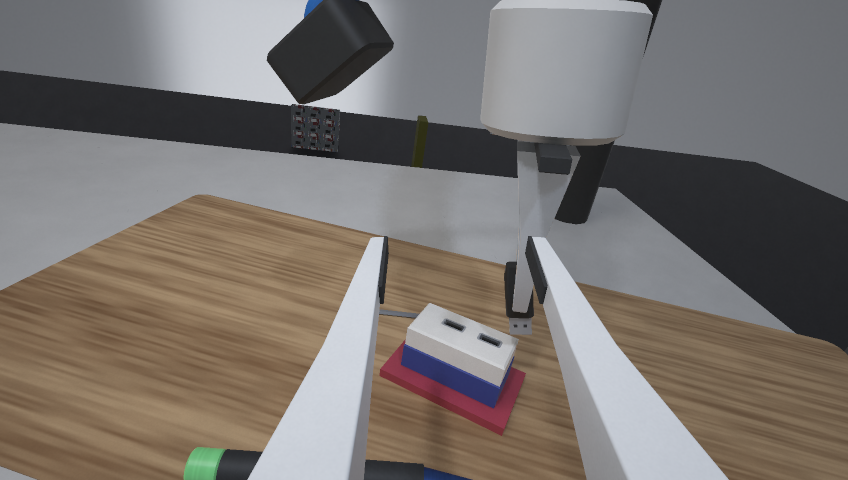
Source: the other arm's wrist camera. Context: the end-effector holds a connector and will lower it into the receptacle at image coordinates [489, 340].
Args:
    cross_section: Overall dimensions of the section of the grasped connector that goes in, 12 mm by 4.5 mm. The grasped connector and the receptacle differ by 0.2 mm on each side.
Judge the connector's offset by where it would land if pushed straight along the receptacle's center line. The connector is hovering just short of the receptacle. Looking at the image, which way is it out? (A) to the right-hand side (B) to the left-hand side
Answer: A
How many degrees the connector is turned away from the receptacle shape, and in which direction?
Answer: 15° counterclockwise
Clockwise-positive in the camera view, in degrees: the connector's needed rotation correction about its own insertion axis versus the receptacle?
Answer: 15°
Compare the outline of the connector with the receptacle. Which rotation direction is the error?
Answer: Counterclockwise
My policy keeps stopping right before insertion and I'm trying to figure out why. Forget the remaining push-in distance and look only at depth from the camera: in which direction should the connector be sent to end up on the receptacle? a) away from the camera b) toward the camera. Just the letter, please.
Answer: a
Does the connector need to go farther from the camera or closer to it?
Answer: Farther from the camera, by 2.6 mm.
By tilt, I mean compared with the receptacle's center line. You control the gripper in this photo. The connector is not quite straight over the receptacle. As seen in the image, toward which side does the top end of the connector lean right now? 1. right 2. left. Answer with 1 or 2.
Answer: 2
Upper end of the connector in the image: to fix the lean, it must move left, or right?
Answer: right
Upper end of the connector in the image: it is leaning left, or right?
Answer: left
